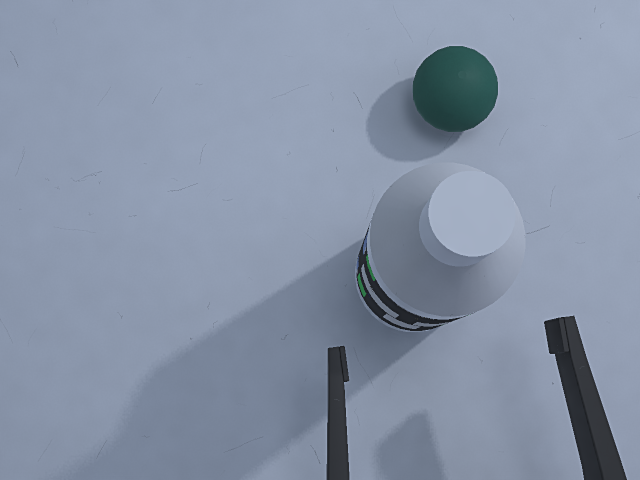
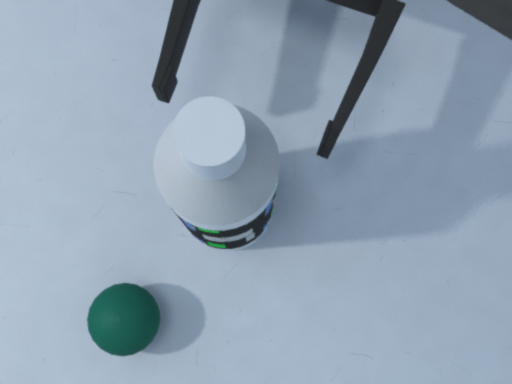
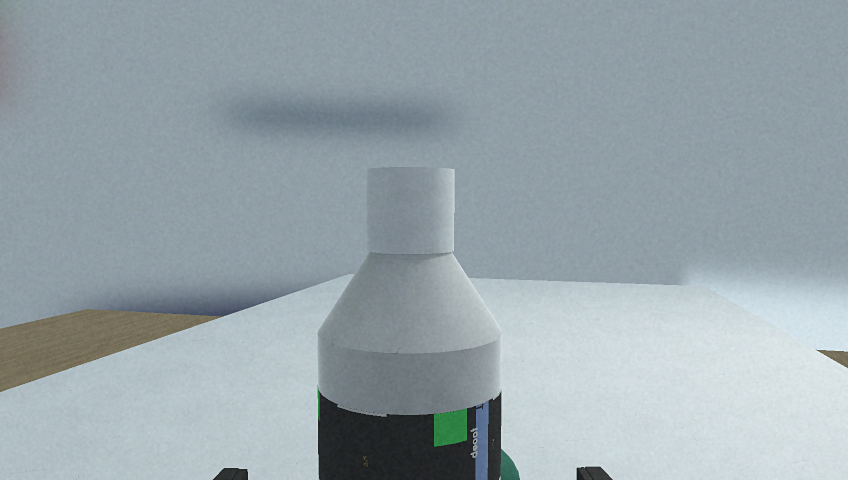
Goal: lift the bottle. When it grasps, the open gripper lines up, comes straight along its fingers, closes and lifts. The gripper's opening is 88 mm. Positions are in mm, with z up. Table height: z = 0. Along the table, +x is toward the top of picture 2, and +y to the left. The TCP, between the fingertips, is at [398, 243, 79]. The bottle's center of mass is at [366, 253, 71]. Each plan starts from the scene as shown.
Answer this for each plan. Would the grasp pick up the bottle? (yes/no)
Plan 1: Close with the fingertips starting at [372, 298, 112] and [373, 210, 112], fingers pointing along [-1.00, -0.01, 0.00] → yes
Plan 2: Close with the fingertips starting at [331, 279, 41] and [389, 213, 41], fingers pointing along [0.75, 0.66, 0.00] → yes
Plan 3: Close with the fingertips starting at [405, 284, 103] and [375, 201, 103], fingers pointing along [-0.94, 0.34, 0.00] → no
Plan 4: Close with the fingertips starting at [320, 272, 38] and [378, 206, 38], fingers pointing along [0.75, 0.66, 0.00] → no
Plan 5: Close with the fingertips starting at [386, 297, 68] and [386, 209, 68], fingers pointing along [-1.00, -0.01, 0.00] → no
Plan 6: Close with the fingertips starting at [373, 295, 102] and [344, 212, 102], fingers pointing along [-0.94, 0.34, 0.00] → yes
